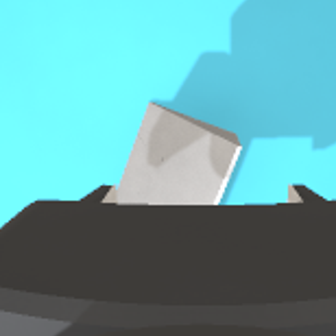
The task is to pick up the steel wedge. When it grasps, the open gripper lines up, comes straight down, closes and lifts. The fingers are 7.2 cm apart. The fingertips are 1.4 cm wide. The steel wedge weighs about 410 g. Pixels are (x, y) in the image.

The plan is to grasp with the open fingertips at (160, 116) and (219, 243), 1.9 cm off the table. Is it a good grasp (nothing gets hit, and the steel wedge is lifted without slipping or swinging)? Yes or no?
No
